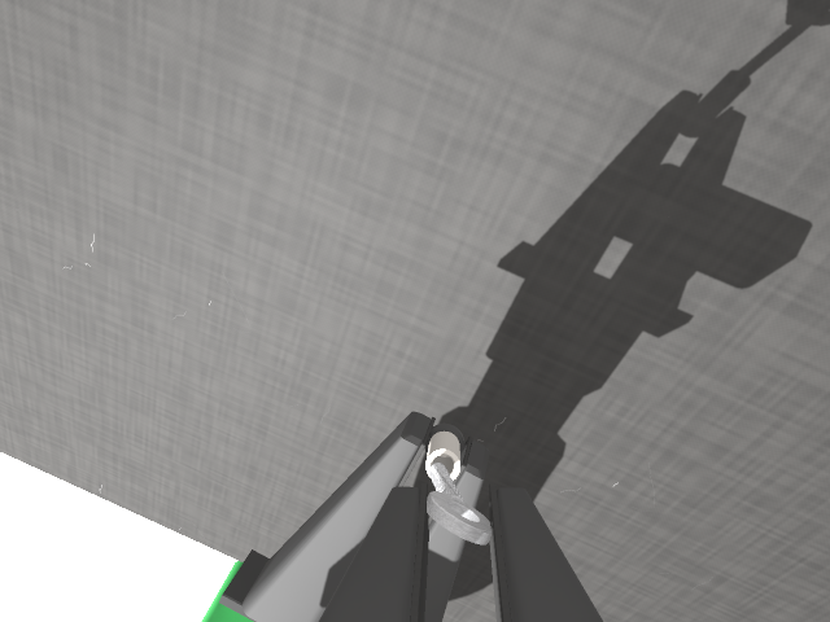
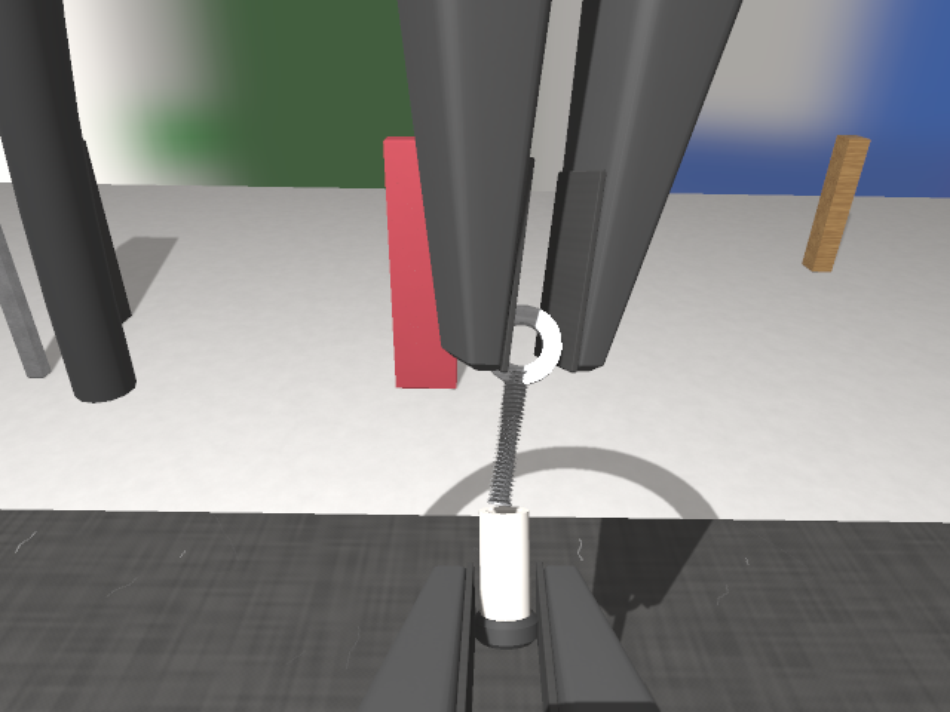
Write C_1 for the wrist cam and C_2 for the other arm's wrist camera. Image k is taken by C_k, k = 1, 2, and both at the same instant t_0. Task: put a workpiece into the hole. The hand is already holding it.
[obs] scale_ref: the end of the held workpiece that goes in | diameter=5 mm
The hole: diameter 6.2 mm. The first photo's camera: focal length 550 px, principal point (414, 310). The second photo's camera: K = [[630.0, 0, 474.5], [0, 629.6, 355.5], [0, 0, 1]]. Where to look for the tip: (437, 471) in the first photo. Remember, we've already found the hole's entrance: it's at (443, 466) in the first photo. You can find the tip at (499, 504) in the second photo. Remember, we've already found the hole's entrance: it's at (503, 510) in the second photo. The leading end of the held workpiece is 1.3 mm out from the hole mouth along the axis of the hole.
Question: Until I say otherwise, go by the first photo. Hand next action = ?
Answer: Tilt the workpiece's tail end 10° left, pivoting on its tip. Shift the workpiece 1.4 mm right and 1.0 mm toward the camera. Then push it straight in.
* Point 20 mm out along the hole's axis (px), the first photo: (441, 493)
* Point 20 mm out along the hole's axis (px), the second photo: (502, 405)
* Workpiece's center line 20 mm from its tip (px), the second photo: (513, 400)
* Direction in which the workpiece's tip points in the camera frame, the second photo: [-0.15, 0.98, -0.15]
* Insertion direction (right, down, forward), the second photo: [0.01, 1.00, -0.07]
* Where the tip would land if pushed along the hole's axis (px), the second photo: (499, 511)
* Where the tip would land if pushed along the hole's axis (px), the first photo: (437, 469)
